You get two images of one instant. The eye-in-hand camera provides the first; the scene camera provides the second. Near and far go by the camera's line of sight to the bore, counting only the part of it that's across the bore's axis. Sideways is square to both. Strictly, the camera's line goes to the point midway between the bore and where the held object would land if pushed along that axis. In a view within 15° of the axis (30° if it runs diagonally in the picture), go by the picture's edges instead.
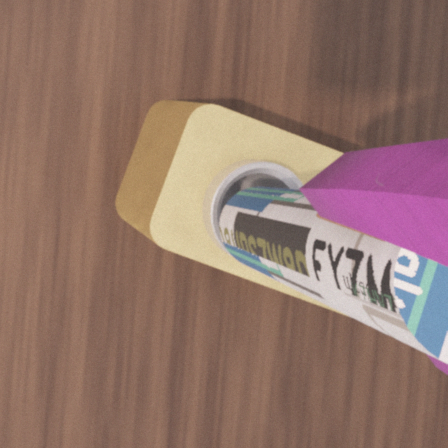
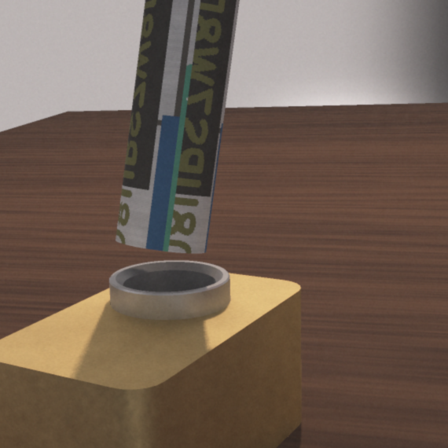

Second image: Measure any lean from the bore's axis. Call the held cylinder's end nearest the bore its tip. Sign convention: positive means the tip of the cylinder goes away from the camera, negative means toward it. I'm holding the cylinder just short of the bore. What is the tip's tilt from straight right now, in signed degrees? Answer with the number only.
-8
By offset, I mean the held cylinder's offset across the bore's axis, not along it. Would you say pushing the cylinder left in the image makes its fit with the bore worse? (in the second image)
Yes
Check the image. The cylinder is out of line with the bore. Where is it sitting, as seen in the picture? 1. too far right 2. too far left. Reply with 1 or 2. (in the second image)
2
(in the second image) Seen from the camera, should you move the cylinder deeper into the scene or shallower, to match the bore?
Shallower
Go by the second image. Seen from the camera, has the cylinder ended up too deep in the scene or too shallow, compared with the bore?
Too deep
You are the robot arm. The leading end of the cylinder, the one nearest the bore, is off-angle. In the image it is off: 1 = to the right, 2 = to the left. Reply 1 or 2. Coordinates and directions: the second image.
2
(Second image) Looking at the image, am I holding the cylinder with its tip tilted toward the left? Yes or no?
Yes
